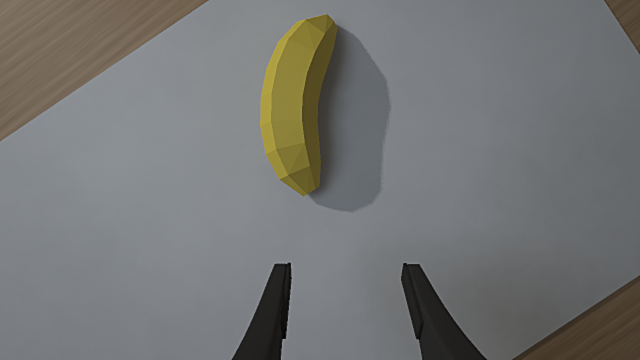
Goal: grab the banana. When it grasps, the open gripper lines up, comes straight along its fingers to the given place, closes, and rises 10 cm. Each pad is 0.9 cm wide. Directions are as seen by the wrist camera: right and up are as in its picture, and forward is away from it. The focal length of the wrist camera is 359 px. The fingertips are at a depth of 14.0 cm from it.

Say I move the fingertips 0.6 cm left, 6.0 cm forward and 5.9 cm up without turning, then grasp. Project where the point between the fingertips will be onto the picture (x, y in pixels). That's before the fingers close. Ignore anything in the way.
(327, 137)

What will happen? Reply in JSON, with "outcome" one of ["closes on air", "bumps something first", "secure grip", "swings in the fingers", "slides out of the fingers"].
{"outcome": "bumps something first"}

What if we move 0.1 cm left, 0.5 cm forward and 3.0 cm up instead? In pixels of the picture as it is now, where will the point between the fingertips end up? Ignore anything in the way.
(342, 192)

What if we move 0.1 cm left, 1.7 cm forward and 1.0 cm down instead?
(341, 283)

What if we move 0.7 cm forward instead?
(345, 266)
